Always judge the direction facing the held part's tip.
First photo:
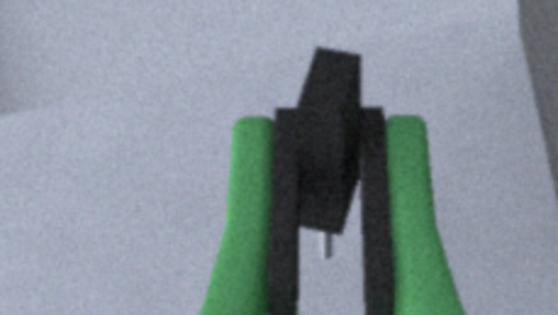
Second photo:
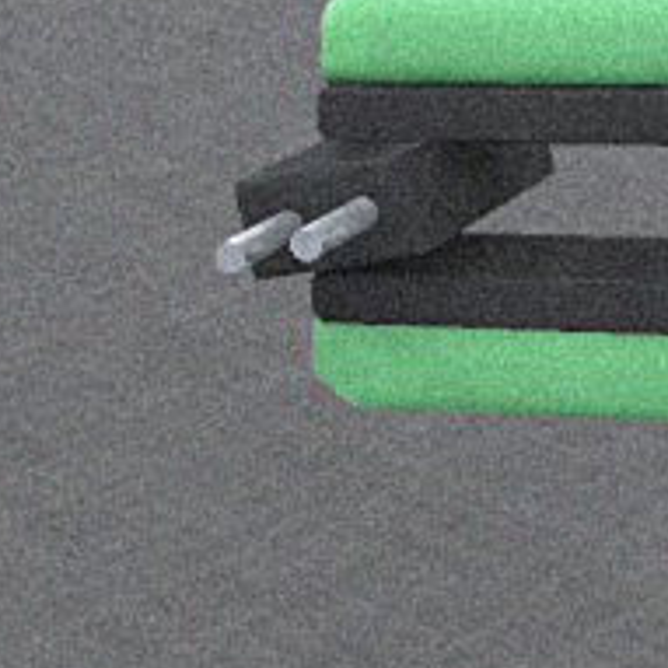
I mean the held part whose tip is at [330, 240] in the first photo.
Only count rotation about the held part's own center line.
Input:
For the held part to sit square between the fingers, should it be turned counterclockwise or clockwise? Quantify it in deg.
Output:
Clockwise, 14°
